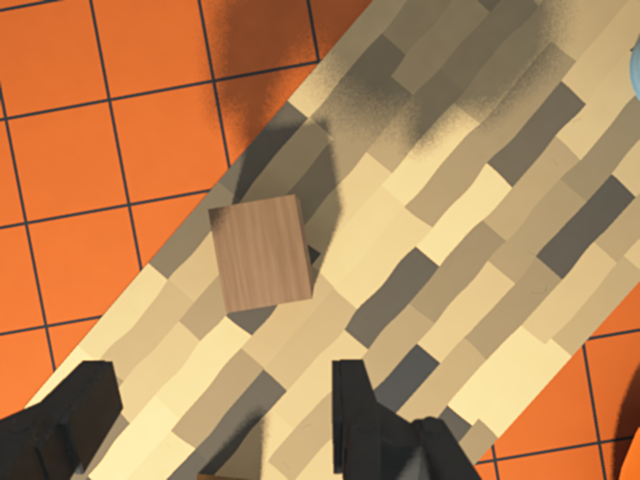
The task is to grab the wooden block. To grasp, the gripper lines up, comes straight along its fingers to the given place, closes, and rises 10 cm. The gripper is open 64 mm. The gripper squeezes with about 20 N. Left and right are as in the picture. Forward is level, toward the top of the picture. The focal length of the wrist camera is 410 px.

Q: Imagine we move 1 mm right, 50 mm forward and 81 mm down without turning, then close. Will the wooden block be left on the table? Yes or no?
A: No

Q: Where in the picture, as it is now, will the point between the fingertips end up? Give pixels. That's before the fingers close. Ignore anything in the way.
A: [266, 221]
